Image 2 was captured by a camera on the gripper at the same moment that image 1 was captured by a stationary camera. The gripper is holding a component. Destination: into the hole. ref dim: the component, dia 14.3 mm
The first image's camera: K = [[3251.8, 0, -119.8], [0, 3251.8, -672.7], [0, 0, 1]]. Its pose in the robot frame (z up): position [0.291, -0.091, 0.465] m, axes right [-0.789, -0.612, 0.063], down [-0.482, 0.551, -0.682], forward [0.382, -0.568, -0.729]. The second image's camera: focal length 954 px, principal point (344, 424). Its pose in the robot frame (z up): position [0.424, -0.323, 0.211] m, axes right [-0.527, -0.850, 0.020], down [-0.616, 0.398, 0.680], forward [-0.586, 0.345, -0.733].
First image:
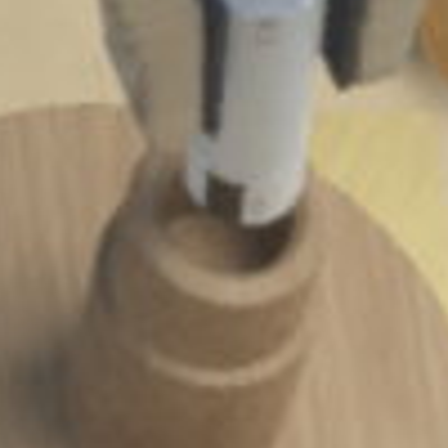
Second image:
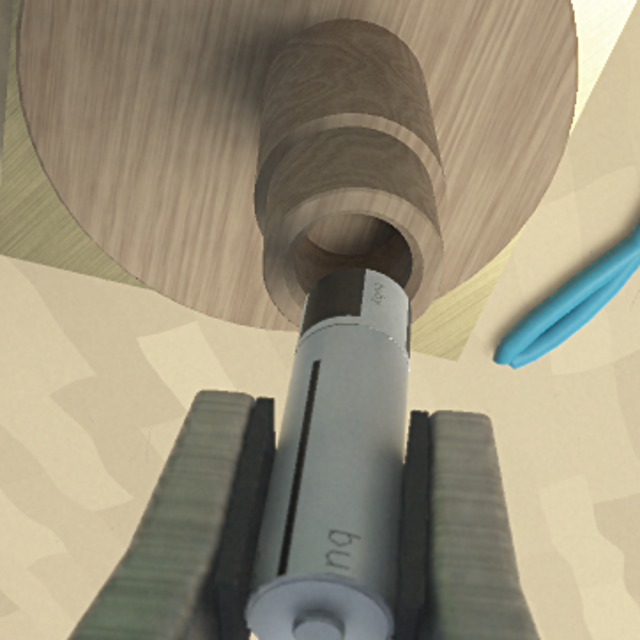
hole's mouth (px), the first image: (229, 208)
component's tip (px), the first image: (243, 171)
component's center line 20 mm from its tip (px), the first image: (251, 91)
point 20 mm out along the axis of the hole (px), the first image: (253, 127)
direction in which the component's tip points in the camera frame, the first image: [0.04, 0.66, 0.75]
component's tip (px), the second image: (357, 312)
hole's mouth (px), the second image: (353, 271)
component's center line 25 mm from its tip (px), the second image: (342, 441)
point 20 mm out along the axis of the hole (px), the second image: (358, 362)
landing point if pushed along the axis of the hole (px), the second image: (355, 272)
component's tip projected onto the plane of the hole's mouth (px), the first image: (232, 208)
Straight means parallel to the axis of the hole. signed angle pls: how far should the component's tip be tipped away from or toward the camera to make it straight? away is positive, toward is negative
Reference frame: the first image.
-3°
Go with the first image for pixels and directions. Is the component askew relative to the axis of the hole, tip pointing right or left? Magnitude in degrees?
5° right
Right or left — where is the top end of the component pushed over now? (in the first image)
It is pushed over to the left.
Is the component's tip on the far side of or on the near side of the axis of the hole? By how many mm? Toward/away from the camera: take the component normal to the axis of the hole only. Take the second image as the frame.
0.2 mm to the far side
